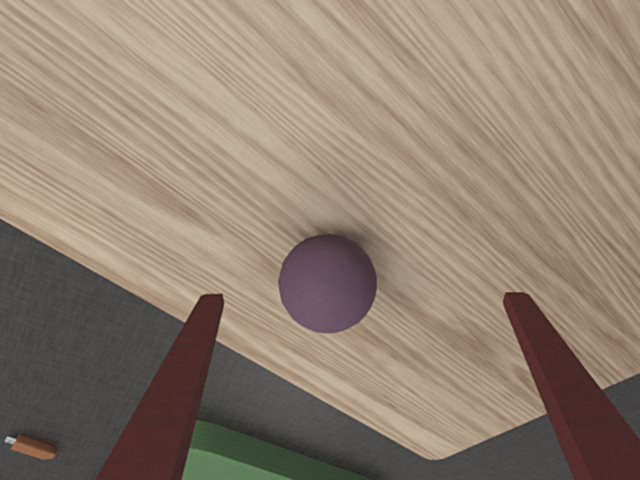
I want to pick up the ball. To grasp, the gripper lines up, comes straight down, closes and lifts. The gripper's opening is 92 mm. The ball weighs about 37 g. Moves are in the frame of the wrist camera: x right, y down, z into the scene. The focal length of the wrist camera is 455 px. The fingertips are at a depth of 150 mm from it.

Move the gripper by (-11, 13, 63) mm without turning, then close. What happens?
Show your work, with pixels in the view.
Open fingertips: (228, 308) and (424, 307)
Their height above the table: 41 mm
Way in: clear.
The fingers overlap it by 8 mm from their tips.
They meet a corner or a slope.
That's too steep for friction to hold.
Answer: It slips out of the fingers as they lift.
